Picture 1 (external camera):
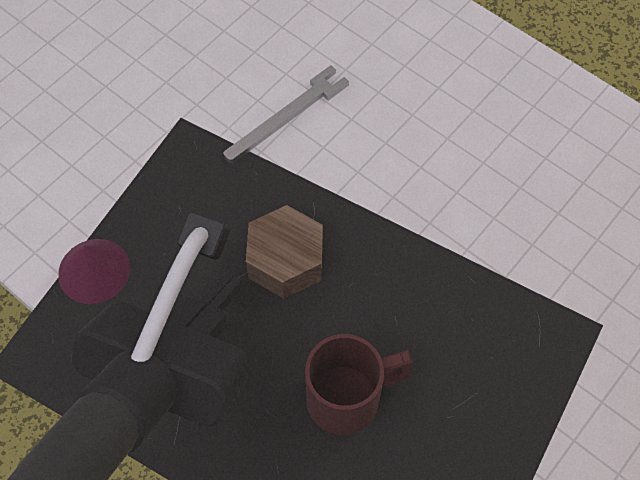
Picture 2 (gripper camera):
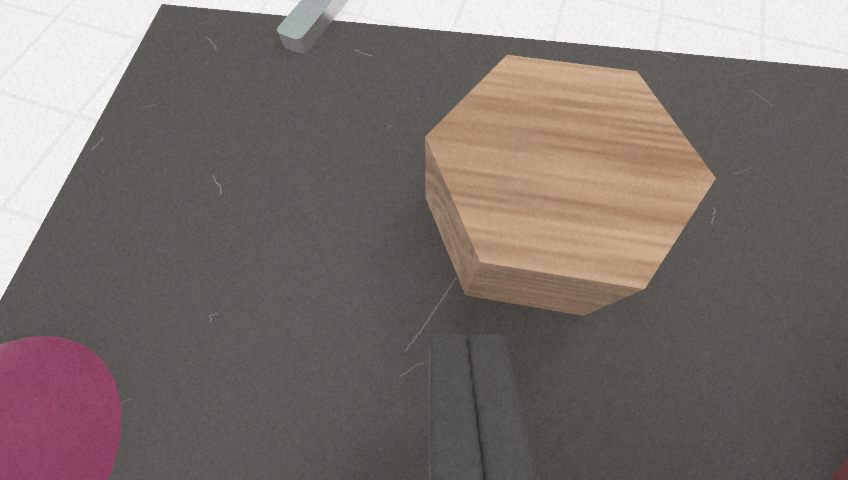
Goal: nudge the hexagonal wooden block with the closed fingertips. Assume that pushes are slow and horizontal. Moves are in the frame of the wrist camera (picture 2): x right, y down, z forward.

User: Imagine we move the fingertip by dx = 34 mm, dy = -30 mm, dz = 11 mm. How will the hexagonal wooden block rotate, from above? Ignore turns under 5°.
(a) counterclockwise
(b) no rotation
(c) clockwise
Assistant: a
